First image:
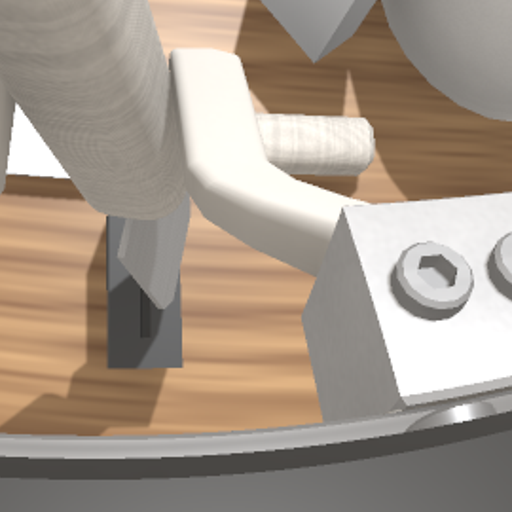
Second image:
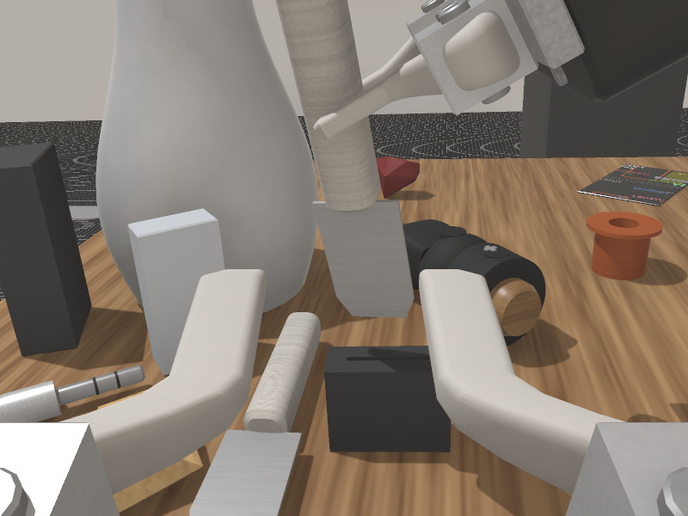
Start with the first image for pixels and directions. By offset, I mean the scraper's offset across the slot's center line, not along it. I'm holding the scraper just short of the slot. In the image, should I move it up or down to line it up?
down
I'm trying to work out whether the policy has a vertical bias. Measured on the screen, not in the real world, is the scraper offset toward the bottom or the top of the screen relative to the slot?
Top
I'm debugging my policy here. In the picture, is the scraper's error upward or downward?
Upward
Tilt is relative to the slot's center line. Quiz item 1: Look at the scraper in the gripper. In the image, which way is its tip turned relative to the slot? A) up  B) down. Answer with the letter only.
B
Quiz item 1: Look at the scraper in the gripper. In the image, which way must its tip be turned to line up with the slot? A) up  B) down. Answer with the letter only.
A
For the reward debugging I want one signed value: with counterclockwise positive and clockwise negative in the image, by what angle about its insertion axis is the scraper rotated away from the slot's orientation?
-13°
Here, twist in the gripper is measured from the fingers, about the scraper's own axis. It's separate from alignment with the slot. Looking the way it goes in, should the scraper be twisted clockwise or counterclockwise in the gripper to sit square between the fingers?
It should be twisted counterclockwise in the gripper.
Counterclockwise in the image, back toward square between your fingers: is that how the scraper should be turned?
Yes
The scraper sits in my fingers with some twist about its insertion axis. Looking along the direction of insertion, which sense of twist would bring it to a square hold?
Counterclockwise
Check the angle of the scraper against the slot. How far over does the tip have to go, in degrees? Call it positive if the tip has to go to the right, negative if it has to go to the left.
-14°
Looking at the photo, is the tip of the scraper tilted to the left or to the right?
To the right.
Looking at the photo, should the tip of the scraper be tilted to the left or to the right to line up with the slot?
To the left.
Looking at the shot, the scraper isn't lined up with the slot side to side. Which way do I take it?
Left
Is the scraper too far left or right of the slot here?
right
